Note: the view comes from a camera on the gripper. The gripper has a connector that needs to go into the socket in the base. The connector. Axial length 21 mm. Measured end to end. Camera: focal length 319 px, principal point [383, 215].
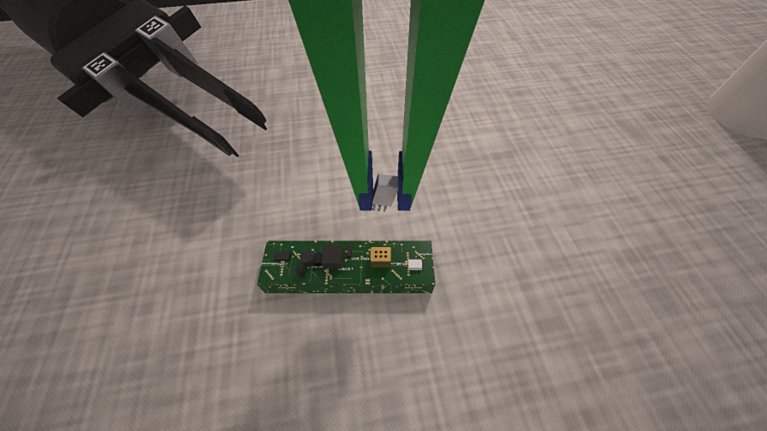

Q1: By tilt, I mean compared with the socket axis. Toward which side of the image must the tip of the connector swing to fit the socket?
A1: Right
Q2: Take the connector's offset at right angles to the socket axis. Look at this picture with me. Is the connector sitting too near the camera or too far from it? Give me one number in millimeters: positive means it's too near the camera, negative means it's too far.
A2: -8.6 mm
